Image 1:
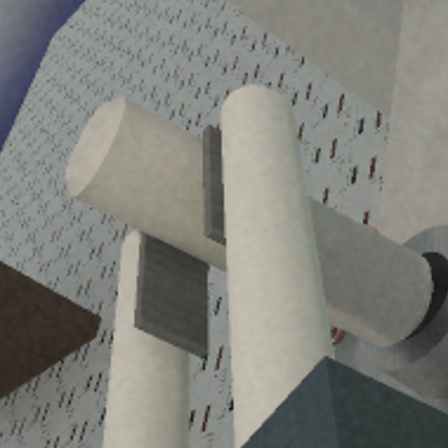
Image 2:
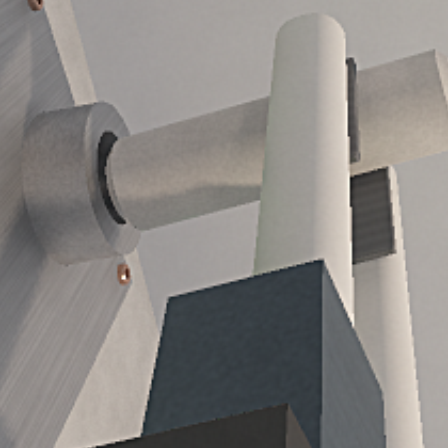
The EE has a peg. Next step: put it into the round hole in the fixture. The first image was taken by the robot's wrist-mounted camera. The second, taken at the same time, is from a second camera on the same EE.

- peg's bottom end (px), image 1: (406, 304)
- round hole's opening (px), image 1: (414, 295)
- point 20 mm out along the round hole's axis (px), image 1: (331, 241)
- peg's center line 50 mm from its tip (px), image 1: (164, 181)
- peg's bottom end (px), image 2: (123, 186)
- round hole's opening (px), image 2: (115, 177)
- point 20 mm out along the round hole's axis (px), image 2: (217, 159)
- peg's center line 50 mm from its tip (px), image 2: (380, 116)
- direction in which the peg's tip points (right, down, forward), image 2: [-0.95, 0.27, 0.15]
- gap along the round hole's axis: 2.4 mm
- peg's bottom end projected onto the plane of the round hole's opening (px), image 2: (111, 189)
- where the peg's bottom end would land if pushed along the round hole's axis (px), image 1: (416, 311)
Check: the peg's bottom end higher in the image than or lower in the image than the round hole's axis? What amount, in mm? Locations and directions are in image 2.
lower, 2.0 mm
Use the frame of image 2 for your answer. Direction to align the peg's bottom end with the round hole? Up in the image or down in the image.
up
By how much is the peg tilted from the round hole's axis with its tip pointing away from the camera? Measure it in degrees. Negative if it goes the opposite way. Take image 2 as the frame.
3
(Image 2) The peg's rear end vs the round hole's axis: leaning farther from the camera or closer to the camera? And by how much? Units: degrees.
closer, 3 deg
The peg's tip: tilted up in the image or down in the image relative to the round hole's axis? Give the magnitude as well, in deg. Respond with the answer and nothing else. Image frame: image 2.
down, 5 deg
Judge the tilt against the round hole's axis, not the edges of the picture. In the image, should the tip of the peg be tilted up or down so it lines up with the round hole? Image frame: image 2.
up
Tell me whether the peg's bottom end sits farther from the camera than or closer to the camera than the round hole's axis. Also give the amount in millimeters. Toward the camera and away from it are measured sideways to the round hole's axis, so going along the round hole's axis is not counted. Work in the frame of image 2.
closer, 3.5 mm
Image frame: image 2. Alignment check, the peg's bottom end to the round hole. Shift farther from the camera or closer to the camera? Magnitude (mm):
farther, 3.5 mm
